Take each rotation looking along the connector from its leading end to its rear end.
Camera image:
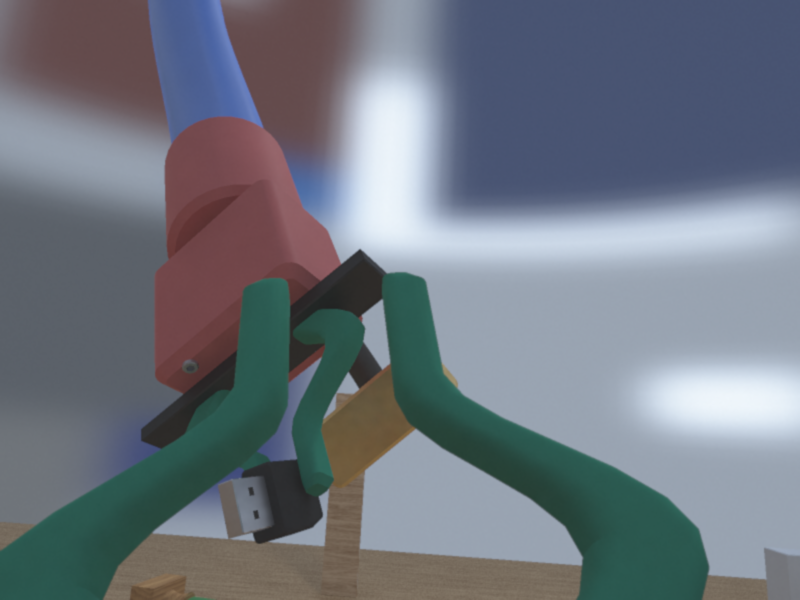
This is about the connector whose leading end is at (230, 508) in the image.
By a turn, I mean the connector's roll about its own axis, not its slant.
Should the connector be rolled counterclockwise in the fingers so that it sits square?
Yes
